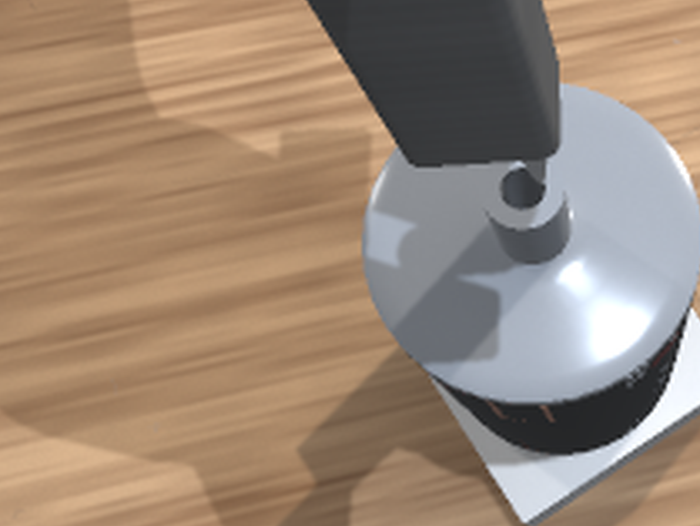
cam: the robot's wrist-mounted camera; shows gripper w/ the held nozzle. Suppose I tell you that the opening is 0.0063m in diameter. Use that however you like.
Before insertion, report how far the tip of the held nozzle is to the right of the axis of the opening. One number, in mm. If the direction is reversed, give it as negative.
+2.6
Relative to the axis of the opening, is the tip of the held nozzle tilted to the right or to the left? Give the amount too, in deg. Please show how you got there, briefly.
Tip at (540, 179)
10 mm back along its center line: (531, 148)
If it were straight, that would be at (534, 148)
The difference has a component of 2.1 px to the left
At about 8.47 px/mm, that's 2.1 / 8.47 = 0.2 mm
Its back end leans asin(0.2 / 10) = 1° that way, so its tip points to the right
Answer: Right, 1°
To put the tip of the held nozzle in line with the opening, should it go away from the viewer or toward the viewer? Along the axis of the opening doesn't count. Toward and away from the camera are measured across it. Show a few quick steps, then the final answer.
Tip at (540, 179), opening at (522, 188)
Gap along the axis ≈ 9.9 mm
Pushed straight in, it lands at (546, 206)
Its miss has a component of 21.9 px toward the viewer
Scale that way ≈ 6.79 px/mm
Offset = 21.9 / 6.79 = 3.2 mm
Answer: Away
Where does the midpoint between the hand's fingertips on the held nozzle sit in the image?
(486, 9)
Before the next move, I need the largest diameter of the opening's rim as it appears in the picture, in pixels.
46 px
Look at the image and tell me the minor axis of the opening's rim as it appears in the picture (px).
42 px
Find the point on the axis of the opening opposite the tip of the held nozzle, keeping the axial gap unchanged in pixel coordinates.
(515, 161)
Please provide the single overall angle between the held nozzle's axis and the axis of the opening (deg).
1°
